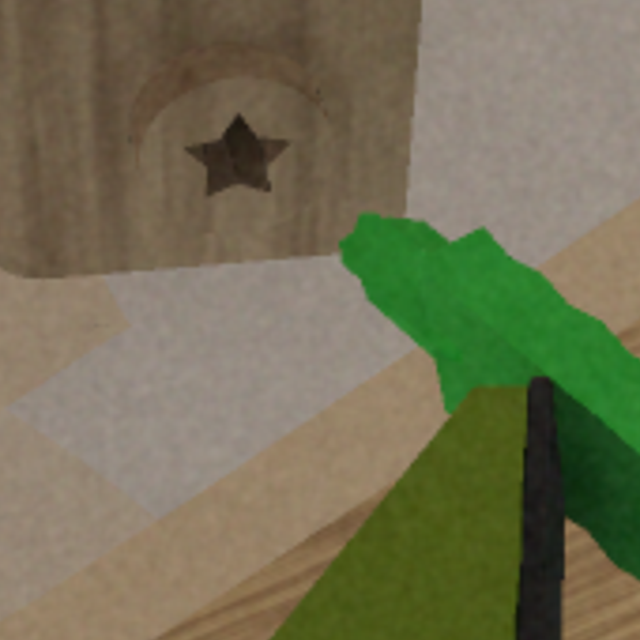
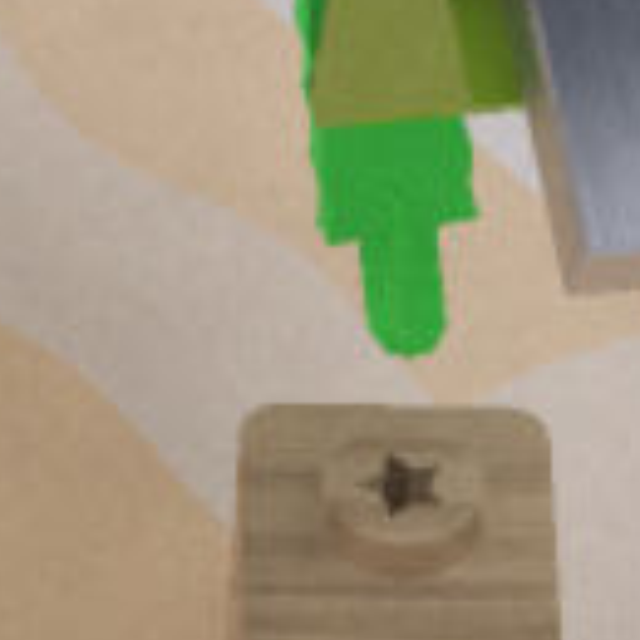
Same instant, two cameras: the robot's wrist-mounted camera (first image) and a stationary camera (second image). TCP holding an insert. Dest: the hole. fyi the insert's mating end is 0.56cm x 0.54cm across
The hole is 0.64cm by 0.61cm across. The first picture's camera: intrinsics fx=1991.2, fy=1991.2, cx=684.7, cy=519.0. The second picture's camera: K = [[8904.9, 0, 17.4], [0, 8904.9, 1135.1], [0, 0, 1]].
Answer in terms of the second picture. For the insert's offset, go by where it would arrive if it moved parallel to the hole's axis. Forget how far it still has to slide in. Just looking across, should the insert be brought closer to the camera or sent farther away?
closer
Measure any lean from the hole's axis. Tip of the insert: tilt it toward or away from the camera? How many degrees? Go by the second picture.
Away, 19°
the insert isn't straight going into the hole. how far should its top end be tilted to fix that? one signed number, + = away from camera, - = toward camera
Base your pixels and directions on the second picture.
-19°
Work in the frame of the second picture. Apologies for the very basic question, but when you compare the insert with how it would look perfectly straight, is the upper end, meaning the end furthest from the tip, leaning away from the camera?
Yes
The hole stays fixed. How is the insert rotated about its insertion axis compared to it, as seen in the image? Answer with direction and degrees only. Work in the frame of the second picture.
counterclockwise 11 degrees
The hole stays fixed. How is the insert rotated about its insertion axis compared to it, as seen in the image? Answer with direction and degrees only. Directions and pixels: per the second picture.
counterclockwise 11 degrees
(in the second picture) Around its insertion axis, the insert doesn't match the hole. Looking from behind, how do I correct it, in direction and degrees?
Clockwise by 11°
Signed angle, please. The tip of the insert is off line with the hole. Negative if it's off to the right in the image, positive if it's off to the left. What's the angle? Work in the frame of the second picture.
-10°
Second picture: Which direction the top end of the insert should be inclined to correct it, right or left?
It should be inclined to the right.
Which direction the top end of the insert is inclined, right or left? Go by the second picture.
It is inclined to the left.
